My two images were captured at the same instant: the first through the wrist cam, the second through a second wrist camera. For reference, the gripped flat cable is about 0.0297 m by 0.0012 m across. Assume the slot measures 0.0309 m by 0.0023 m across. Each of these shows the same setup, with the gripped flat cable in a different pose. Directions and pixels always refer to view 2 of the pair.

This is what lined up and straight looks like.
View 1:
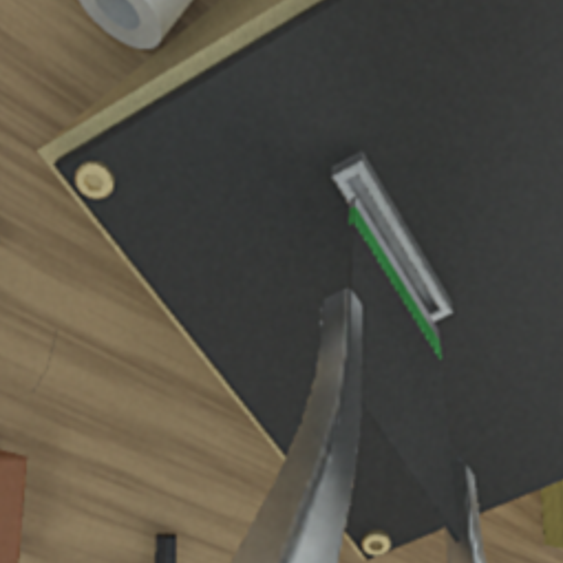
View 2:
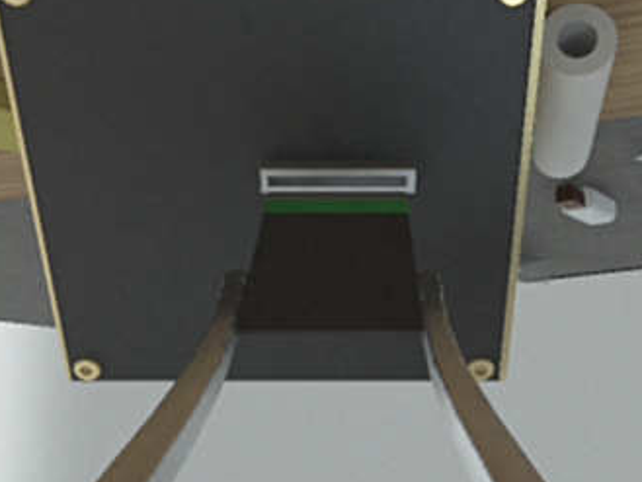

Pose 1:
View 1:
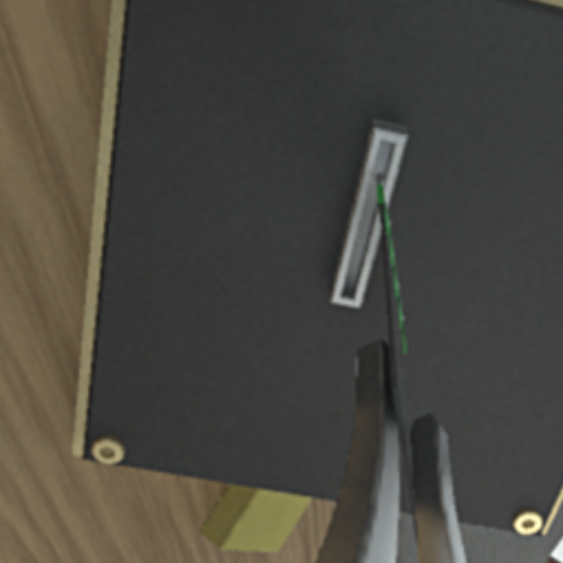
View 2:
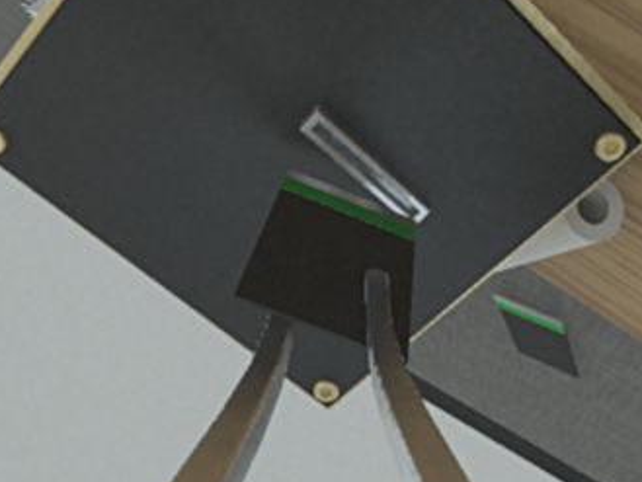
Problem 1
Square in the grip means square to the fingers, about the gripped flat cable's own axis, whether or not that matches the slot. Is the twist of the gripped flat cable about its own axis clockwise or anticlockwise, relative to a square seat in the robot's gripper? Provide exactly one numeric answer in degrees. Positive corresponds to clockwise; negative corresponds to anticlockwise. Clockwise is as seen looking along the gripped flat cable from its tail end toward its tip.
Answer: +22
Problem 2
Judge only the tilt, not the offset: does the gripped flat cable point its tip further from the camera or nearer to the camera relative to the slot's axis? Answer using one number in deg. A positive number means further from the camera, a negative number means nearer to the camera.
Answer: +2
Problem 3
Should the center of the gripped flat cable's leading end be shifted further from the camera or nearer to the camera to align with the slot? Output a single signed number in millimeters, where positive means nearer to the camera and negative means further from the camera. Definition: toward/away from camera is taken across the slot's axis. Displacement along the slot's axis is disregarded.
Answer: +2.7
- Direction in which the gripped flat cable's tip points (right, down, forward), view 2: [0.08, -0.47, 0.88]

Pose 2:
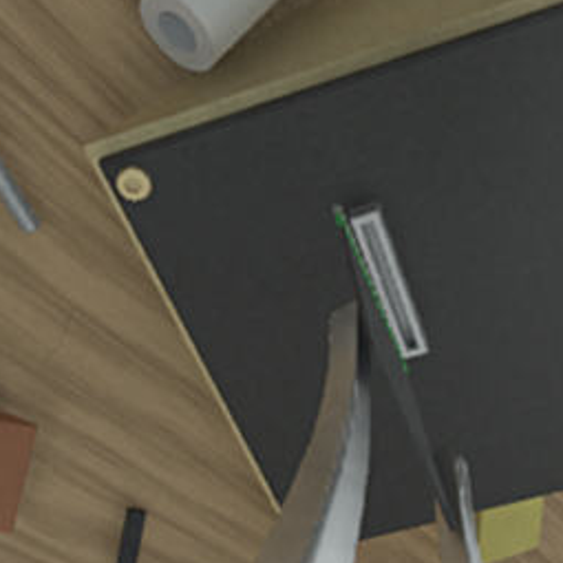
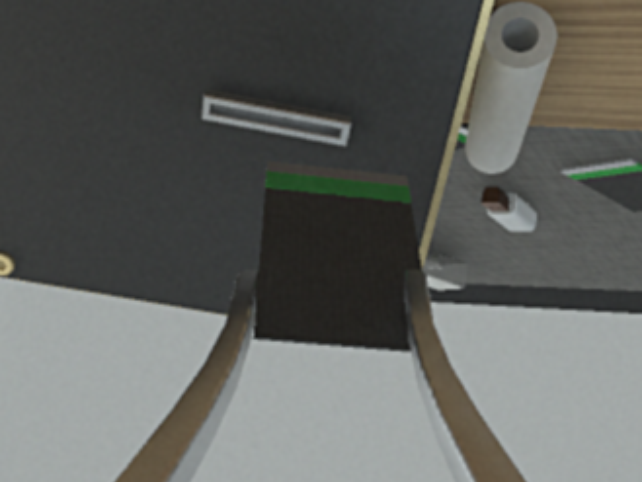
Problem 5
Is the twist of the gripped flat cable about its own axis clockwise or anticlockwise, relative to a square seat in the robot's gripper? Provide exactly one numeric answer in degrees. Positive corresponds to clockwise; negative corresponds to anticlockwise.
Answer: +9
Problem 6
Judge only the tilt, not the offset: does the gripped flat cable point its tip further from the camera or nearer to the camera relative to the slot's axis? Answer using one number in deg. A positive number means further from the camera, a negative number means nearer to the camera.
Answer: -8
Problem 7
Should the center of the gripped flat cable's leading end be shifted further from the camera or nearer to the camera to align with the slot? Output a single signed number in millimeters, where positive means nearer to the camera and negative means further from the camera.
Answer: +0.1
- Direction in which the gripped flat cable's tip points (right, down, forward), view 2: [-0.04, -0.61, 0.79]
